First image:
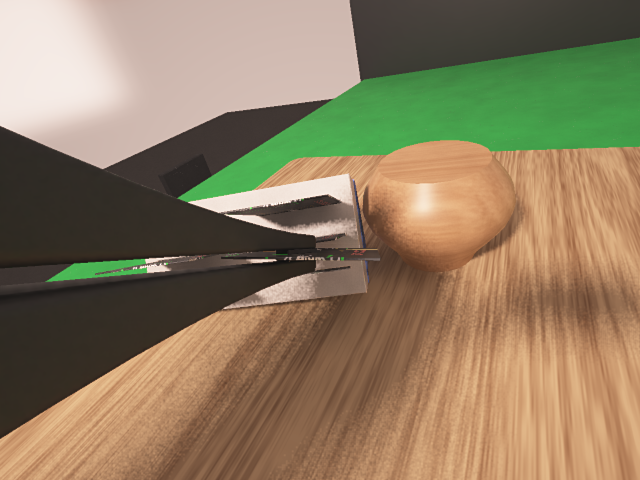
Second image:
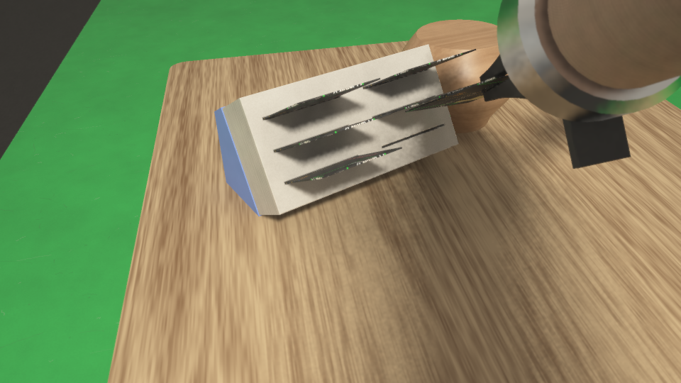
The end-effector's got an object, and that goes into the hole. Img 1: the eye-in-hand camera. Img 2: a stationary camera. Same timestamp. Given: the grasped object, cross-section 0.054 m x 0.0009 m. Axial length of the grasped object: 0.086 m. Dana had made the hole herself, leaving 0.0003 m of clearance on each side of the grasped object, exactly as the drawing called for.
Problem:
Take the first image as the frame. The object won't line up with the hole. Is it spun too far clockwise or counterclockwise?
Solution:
It's spun 8.4° too far clockwise.

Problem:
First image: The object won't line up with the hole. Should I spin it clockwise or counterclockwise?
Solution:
Spin it 8.4° counterclockwise.

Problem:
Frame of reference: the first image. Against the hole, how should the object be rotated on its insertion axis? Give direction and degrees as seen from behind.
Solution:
Anticlockwise 8.4°

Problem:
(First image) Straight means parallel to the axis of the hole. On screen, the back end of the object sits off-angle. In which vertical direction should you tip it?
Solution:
Down

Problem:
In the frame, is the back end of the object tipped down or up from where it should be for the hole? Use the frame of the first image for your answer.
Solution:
up

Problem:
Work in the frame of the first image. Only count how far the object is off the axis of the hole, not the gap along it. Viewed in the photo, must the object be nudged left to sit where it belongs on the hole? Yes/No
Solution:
Yes

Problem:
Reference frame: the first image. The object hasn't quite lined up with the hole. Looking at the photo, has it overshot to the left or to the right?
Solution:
It has overshot to the right.

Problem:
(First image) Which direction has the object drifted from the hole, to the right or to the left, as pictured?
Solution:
It has drifted to the right.

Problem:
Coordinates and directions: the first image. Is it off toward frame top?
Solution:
Yes

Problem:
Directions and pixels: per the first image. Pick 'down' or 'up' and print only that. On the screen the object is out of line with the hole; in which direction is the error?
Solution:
up
